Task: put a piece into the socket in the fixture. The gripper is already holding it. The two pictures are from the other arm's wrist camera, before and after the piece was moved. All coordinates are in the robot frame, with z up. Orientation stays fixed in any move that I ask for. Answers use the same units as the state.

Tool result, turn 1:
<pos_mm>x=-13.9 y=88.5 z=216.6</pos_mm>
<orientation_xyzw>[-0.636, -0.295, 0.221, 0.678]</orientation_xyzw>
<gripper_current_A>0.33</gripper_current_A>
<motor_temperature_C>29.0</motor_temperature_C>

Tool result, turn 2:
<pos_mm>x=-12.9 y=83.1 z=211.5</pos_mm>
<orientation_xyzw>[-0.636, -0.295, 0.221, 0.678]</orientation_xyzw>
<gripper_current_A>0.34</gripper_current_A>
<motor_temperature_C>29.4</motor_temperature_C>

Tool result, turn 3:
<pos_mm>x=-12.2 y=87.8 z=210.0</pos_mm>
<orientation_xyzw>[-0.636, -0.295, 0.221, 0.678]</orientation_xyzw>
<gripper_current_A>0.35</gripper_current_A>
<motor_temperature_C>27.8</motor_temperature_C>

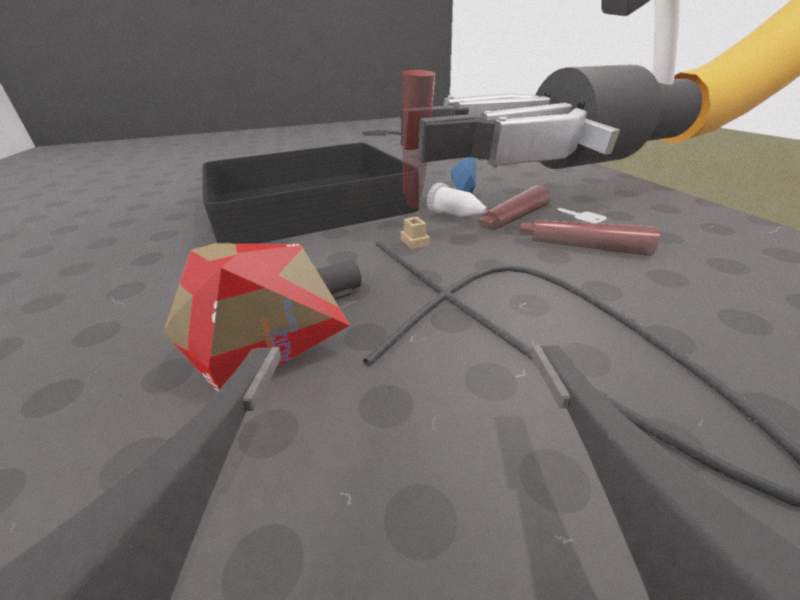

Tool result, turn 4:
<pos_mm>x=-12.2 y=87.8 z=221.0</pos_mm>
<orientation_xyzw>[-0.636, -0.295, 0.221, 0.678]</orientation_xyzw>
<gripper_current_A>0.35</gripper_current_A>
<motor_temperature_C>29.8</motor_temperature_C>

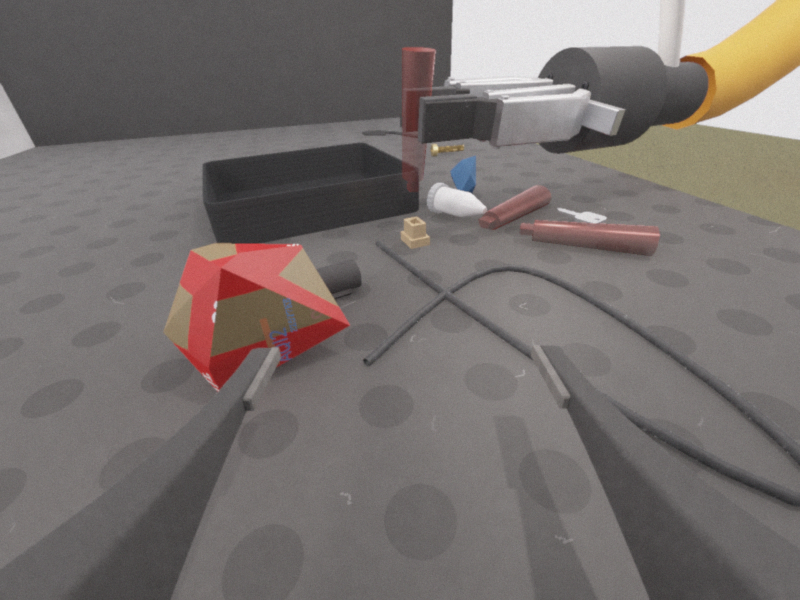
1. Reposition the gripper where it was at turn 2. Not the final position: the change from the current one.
x=-0.7 y=-4.7 z=-9.5
